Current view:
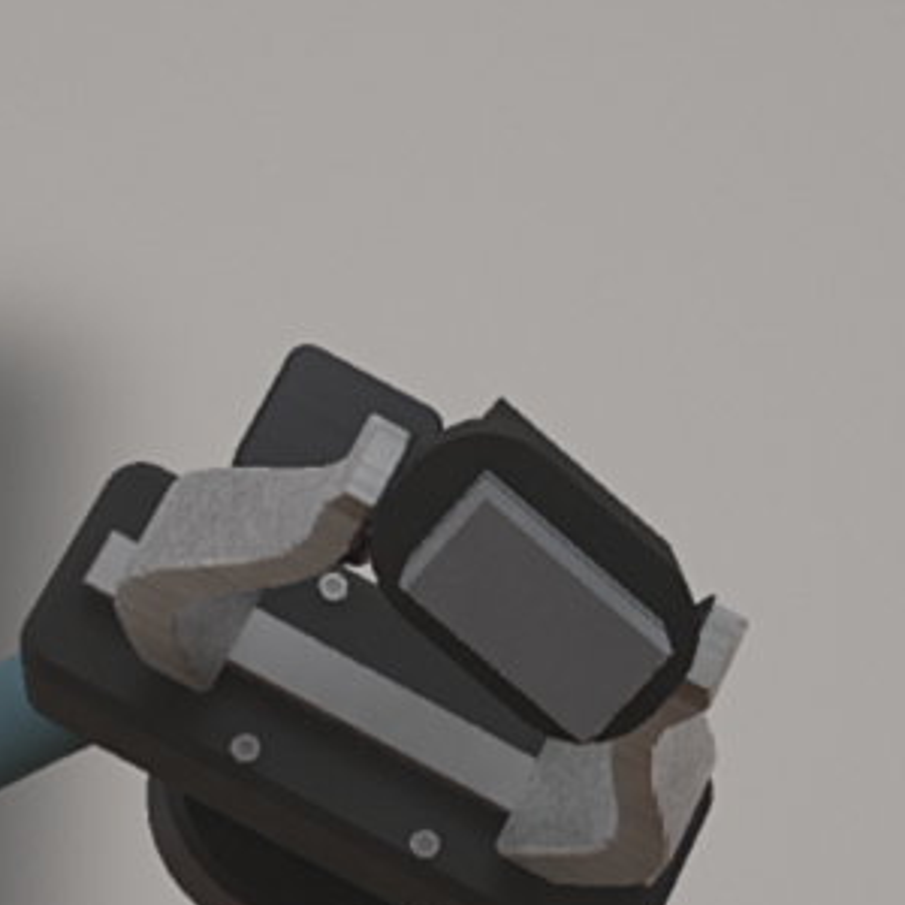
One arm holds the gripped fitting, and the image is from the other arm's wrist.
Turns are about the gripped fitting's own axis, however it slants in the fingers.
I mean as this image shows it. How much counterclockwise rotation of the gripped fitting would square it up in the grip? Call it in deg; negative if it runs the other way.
12.1
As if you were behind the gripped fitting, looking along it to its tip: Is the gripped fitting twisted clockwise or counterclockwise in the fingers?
Counterclockwise
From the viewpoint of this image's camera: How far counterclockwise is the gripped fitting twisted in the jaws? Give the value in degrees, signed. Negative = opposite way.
-12.1
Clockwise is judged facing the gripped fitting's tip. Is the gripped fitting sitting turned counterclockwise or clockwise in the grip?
Clockwise
